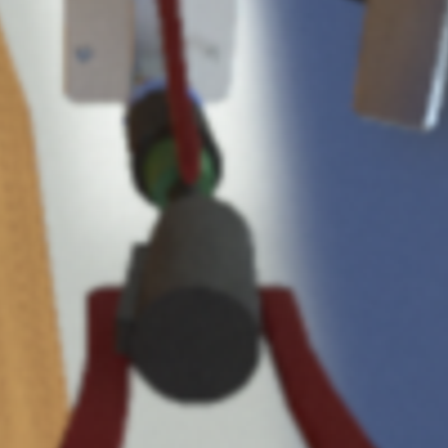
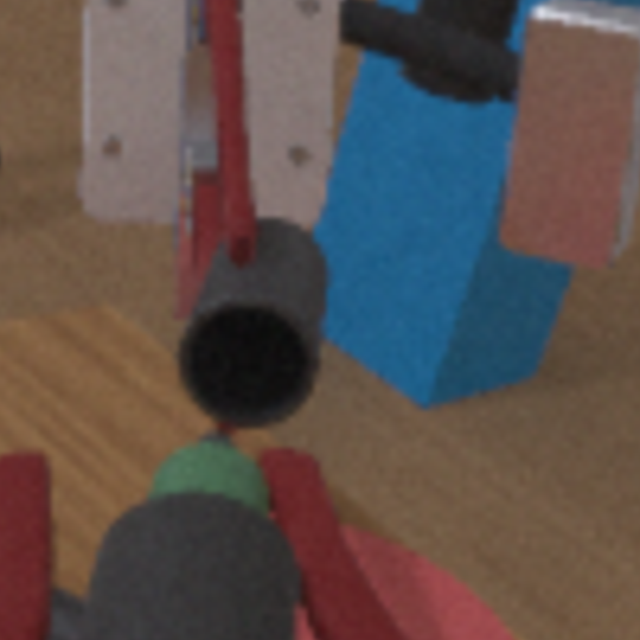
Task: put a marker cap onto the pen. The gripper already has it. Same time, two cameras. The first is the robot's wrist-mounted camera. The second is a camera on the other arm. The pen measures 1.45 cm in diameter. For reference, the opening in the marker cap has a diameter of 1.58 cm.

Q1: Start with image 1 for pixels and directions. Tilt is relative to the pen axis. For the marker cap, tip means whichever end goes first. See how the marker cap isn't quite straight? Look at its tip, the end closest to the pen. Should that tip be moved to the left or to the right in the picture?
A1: Left
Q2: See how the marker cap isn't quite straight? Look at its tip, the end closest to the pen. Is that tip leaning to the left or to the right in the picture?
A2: Right
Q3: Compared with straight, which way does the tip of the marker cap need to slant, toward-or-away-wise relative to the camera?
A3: Toward the camera
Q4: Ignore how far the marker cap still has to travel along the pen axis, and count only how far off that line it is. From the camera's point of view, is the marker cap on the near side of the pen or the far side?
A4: The near side.
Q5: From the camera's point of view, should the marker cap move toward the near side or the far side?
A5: Toward the far side.
